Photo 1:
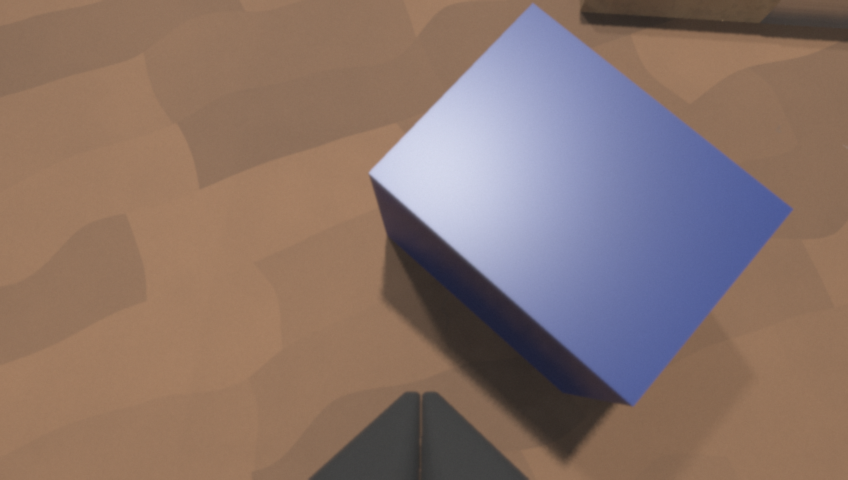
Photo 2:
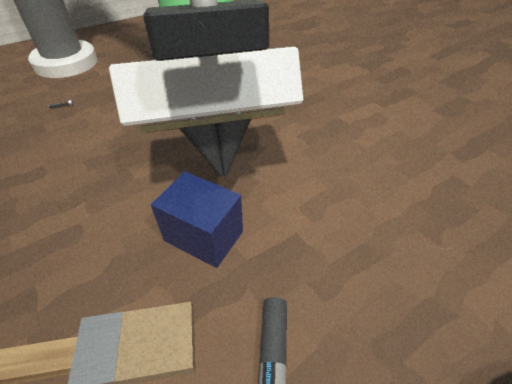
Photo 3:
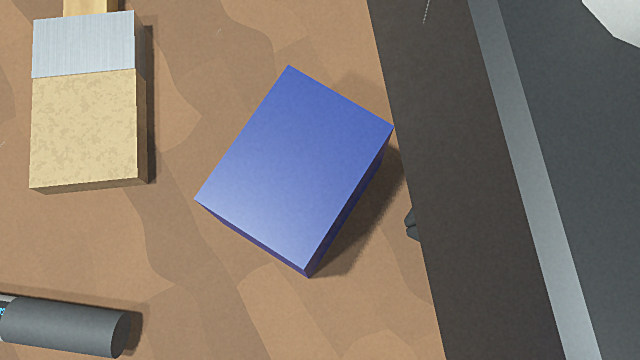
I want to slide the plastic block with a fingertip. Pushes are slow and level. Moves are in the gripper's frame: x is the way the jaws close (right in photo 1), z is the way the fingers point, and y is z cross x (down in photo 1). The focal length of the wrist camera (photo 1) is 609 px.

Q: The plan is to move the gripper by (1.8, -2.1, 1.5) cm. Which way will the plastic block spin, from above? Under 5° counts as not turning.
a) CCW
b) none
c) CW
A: b

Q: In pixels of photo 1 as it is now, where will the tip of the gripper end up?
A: (527, 258)

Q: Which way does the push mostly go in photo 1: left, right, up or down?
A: up

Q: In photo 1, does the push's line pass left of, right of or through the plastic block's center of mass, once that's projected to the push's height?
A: Through it

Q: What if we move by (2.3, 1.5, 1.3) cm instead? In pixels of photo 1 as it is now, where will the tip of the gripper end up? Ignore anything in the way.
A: (535, 426)
